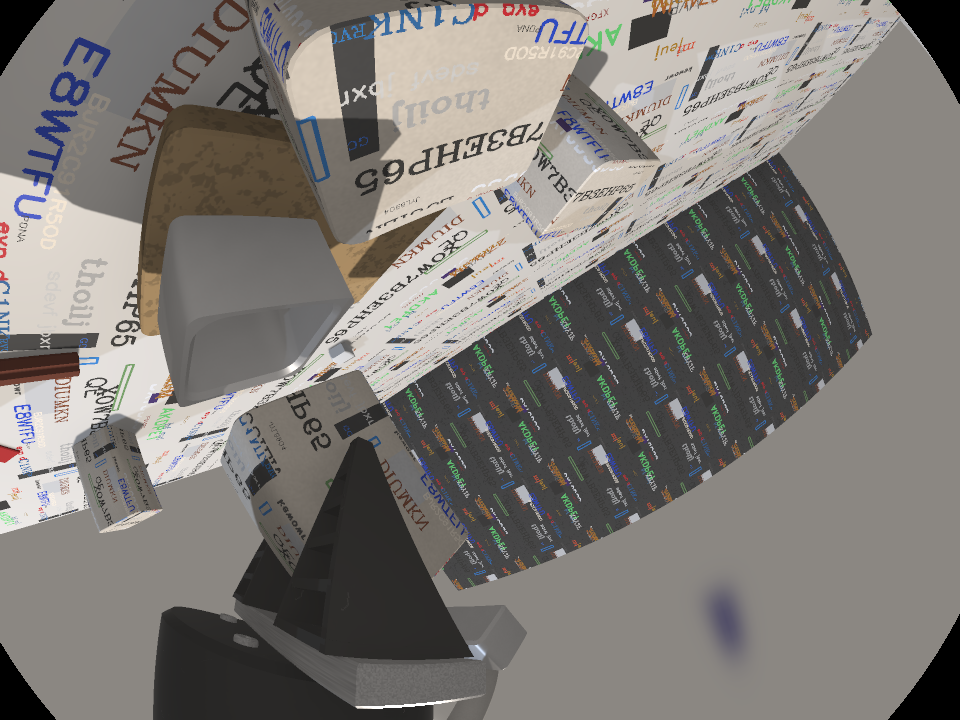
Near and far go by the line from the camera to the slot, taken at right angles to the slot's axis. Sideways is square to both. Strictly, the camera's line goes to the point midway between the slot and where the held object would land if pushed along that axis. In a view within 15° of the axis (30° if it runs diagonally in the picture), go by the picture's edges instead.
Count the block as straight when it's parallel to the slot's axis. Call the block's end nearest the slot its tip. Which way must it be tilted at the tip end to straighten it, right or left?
right
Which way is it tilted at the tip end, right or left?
left
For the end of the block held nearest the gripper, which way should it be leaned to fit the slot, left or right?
left
